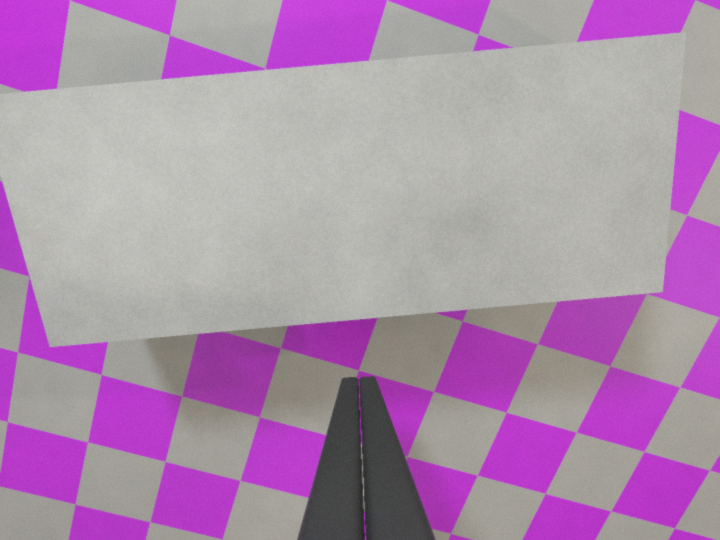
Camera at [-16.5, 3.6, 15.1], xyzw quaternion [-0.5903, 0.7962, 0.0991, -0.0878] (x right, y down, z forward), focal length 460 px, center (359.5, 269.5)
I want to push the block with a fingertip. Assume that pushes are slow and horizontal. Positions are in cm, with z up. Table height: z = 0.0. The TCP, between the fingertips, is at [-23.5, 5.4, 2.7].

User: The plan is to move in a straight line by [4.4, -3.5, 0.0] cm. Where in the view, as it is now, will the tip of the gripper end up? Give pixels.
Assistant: [435, 222]

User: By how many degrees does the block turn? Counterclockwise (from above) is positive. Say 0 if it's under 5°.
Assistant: 19

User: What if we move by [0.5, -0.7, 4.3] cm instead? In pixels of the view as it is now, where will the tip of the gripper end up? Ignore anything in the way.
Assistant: [390, 472]
